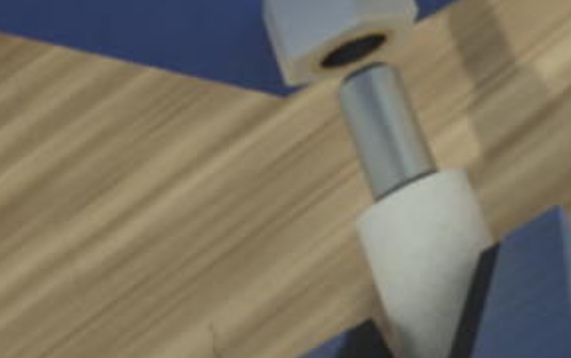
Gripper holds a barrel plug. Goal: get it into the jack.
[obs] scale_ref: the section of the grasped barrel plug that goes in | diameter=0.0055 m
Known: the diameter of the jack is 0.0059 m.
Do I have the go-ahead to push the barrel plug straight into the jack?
Yes. It's lined up and straight, so guide it straight in.
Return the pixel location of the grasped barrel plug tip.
(364, 73)
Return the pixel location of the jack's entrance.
(353, 50)
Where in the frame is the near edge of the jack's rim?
(349, 40)
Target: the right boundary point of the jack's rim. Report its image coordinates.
(386, 36)
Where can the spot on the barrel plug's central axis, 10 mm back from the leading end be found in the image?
(406, 185)
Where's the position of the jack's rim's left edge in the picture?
(320, 65)
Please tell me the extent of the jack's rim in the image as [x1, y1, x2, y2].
[319, 32, 386, 68]
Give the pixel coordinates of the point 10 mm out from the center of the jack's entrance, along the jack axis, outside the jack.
(395, 160)
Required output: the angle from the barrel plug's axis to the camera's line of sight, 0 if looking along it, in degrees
72
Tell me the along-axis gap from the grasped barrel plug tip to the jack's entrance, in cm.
0.2
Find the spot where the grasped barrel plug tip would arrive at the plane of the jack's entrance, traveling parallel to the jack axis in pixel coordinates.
(355, 49)
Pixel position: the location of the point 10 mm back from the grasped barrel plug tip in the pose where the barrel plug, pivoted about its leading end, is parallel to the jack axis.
(406, 185)
